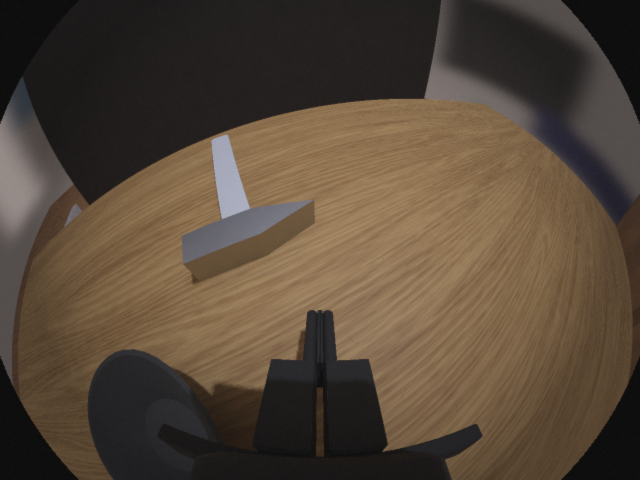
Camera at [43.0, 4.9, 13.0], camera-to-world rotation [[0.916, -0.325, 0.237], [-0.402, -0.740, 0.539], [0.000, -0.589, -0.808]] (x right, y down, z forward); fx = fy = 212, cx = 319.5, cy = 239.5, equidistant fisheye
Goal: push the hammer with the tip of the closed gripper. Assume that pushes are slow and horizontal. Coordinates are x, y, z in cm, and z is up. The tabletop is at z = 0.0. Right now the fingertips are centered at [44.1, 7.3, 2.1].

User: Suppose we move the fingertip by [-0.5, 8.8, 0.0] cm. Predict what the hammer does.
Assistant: It slides, and turns counterclockwise by about 25° (seen from above).

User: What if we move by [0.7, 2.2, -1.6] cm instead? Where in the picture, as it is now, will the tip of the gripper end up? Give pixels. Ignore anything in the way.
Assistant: [315, 294]

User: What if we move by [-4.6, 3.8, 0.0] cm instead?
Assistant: [221, 290]

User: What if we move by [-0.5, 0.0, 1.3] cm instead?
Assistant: [310, 321]

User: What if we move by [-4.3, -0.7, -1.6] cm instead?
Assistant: [255, 366]

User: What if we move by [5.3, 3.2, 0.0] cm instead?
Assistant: [375, 242]
